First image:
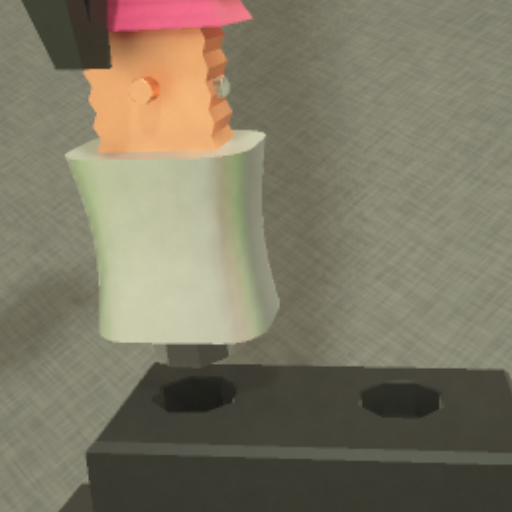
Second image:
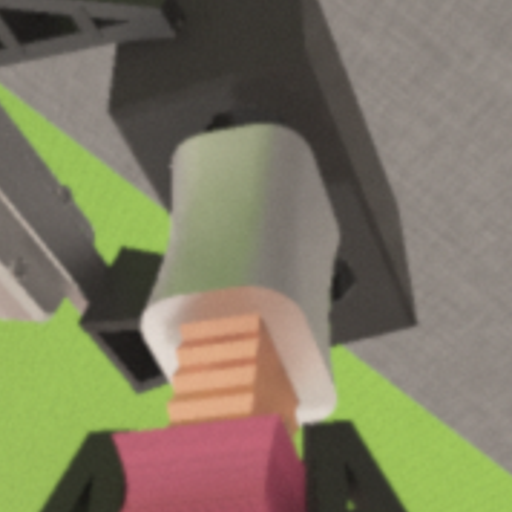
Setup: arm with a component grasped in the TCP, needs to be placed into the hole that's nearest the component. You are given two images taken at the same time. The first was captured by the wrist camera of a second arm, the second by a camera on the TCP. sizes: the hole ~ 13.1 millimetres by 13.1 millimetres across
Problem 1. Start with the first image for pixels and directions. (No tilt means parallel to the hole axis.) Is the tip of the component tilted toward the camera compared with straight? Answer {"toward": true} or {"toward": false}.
{"toward": false}
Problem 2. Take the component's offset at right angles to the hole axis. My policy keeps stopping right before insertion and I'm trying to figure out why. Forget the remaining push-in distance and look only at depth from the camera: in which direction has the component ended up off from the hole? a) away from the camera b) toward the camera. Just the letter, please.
a
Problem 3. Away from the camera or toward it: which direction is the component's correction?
Toward the camera.
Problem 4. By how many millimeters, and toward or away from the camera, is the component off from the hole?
1.9 mm away from the camera.
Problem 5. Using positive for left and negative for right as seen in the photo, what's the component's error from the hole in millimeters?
-0.6 mm
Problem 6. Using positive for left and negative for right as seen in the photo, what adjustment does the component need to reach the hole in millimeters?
+0.6 mm
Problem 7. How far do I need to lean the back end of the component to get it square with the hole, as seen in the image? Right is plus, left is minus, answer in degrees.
3°
